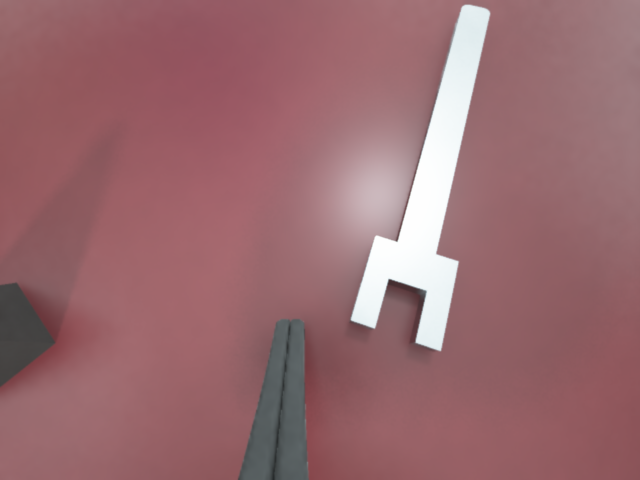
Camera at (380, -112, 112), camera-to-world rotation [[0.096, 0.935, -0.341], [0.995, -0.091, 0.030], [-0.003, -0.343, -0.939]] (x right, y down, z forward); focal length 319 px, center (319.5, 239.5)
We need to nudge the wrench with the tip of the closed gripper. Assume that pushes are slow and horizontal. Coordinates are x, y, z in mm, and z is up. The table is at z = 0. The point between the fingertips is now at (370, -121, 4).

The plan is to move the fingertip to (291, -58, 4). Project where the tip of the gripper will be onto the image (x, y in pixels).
(429, 117)

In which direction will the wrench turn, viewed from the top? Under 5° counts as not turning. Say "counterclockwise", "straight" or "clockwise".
straight

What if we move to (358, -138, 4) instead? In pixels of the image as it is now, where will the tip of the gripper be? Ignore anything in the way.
(237, 293)

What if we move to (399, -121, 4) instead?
(297, 425)

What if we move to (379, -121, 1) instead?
(293, 355)

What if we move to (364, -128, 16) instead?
(263, 304)
